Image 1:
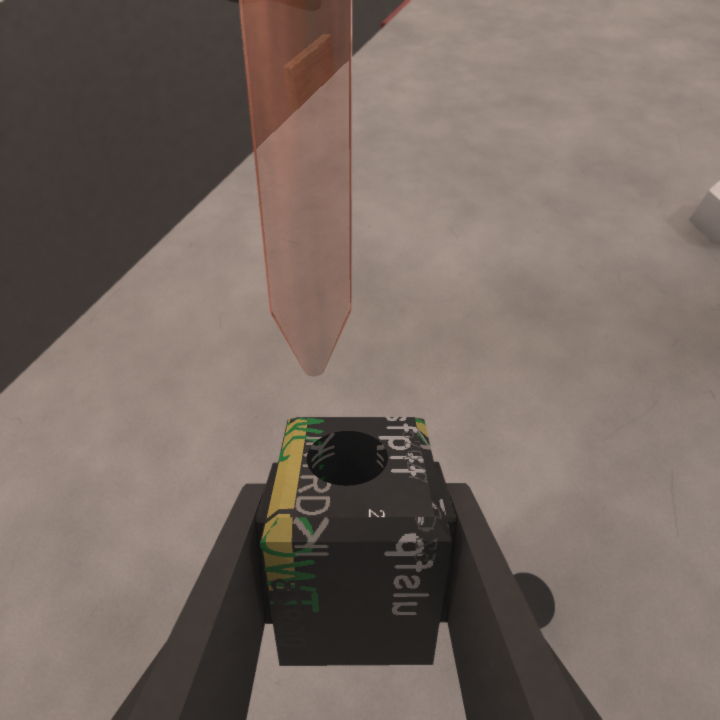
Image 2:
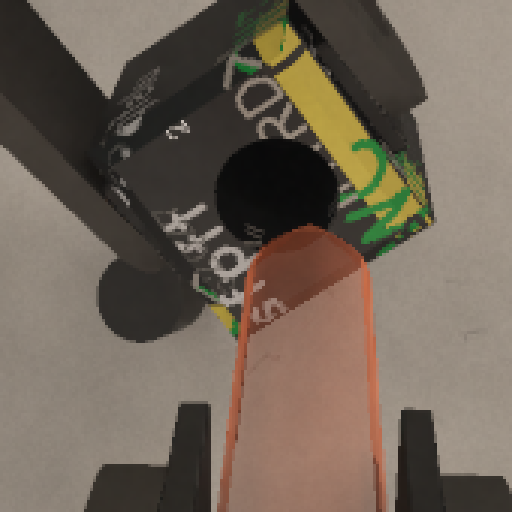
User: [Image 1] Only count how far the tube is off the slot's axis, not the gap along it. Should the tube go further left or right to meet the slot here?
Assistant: right
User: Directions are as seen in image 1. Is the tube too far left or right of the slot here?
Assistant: left
